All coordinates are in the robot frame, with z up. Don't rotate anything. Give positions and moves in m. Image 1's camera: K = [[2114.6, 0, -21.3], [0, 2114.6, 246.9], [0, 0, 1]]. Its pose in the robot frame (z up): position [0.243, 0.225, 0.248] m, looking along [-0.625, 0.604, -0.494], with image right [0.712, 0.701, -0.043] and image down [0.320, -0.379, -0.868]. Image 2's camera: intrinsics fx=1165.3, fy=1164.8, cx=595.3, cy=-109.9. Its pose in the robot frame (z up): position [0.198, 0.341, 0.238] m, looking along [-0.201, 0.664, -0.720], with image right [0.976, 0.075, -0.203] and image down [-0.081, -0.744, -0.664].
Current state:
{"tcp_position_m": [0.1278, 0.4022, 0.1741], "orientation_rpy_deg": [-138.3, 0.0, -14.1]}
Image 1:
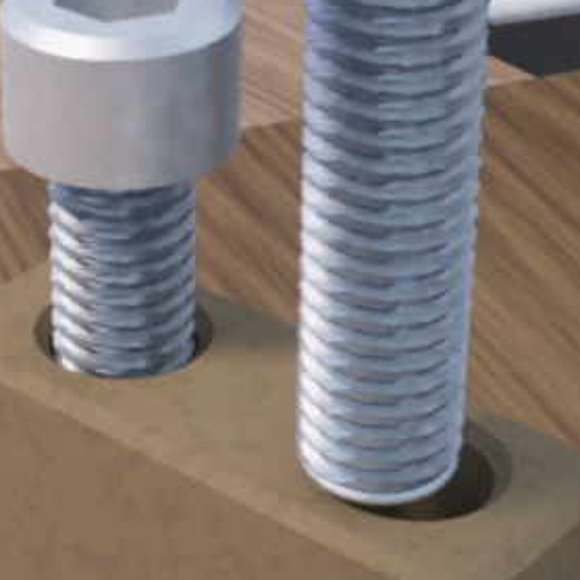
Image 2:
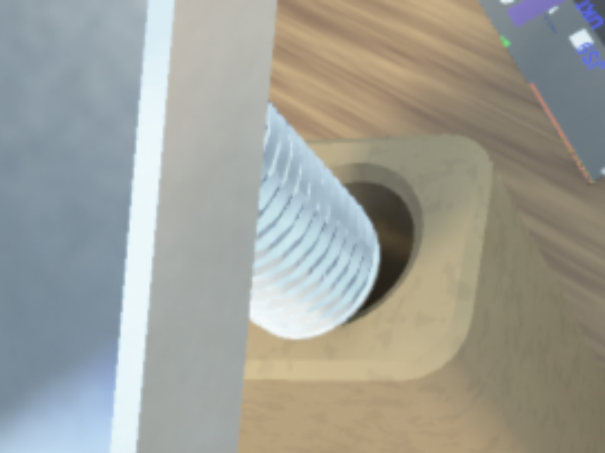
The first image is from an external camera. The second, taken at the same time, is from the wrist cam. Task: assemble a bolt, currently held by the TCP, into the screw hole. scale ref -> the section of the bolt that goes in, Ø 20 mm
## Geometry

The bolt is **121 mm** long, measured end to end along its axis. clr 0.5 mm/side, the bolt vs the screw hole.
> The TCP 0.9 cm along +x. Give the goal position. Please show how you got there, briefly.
Now at [0.1278, 0.4022, 0.1741]
Move by [0.0090, 0.0000, 0.0000]
x: 0.1278 + 0.0090 = 0.1368
y: 0.4022 + 0.0000 = 0.4022
z: 0.1741 + 0.0000 = 0.1741
Final answer: [0.1368, 0.4022, 0.1741]

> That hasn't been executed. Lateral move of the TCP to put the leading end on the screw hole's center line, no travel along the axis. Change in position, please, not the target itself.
[0.0013, 0.0053, 0.0000]
